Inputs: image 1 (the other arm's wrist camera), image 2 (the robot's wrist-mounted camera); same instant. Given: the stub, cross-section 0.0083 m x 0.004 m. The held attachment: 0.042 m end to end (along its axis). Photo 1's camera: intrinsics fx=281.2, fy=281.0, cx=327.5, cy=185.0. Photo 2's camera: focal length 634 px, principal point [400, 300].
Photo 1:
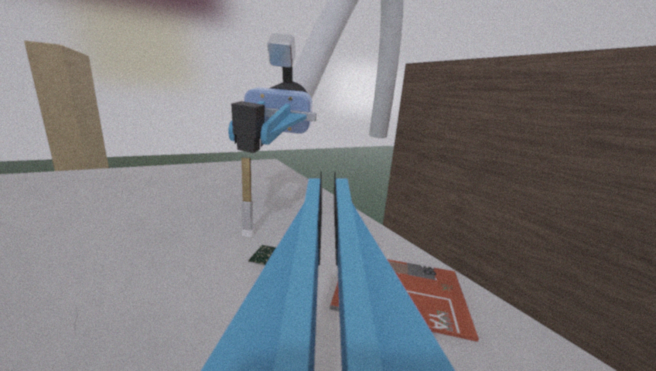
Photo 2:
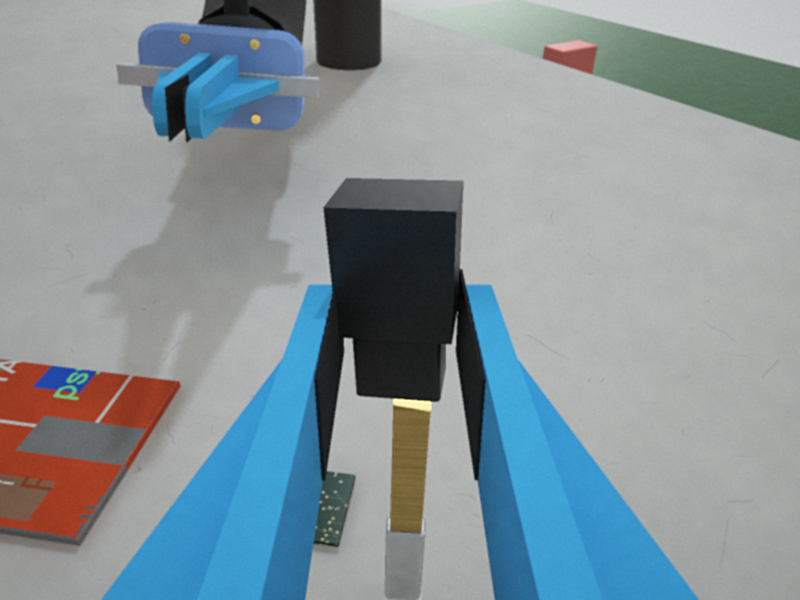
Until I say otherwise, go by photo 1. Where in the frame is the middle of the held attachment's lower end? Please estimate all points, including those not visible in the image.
[248, 149]
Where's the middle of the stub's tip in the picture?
[246, 157]
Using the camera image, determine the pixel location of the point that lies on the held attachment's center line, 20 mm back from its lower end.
[248, 128]
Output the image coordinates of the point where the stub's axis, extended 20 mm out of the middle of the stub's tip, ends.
[245, 136]
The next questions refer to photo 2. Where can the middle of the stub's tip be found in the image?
[412, 404]
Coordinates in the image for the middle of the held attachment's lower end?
[402, 381]
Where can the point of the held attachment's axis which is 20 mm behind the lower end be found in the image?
[399, 298]
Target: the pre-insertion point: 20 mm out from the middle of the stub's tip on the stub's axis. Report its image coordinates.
[415, 333]
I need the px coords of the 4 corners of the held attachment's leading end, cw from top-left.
[368, 361], [446, 366], [440, 403], [355, 396]
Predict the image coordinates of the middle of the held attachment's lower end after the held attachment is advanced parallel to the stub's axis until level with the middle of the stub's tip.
[401, 407]
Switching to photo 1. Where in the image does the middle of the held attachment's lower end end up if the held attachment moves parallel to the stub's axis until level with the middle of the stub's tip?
[249, 157]
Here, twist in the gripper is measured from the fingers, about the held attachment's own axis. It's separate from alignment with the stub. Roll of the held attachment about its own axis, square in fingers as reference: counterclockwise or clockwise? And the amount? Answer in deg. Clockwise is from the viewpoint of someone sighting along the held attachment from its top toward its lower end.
9° clockwise
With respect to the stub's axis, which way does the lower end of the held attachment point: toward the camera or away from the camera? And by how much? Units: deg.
8° away
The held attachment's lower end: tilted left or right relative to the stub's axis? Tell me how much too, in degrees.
0°
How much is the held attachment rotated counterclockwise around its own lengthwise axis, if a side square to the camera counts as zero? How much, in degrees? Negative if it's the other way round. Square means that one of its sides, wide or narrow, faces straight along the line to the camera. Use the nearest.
-28
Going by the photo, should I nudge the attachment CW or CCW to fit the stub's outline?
Nudge it 7° CCW.
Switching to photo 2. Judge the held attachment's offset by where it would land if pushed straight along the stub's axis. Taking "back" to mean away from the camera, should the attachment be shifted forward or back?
back
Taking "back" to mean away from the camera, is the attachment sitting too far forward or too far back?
too far forward
